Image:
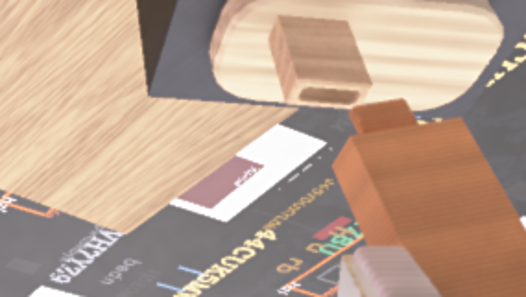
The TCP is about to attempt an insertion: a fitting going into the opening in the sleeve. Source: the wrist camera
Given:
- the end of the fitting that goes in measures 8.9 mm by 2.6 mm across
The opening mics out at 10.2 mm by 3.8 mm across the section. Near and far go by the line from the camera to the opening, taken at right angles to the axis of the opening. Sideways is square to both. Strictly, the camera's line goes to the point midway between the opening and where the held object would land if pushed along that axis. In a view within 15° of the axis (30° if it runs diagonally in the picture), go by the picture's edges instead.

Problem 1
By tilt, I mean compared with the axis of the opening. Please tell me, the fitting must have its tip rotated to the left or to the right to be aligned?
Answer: To the right.

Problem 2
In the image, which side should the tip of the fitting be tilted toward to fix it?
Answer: Right

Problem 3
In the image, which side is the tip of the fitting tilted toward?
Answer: Left

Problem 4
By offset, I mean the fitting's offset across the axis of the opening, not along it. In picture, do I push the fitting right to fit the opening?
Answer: No

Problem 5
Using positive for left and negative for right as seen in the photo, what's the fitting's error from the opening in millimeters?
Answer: -6 mm

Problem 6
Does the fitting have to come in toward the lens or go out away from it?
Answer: out

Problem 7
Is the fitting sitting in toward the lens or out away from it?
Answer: in

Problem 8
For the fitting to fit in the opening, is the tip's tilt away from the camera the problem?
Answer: No

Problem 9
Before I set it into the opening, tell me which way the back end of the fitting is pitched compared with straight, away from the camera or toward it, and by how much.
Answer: Away from the camera by 12°

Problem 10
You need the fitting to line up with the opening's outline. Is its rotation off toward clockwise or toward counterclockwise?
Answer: It's off toward counterclockwise.

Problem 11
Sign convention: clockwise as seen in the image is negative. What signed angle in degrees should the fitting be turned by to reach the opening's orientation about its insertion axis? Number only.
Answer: -7

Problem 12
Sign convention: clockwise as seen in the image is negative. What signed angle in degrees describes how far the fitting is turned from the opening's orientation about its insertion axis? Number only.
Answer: 7
